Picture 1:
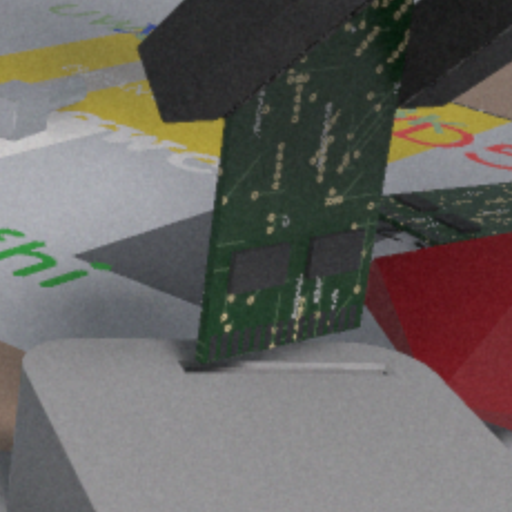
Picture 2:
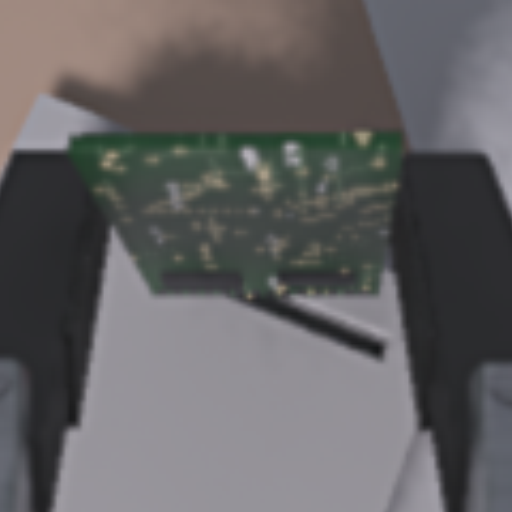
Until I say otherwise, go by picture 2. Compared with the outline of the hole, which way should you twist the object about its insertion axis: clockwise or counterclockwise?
Twist it clockwise.
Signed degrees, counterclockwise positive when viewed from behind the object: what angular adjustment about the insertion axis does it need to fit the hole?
-22
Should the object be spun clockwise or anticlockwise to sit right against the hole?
clockwise
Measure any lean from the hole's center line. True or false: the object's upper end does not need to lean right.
false
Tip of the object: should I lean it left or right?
Left.
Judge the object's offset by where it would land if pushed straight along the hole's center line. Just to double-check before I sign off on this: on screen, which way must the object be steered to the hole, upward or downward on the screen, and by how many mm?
Downward, 1 mm
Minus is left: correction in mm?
2 mm
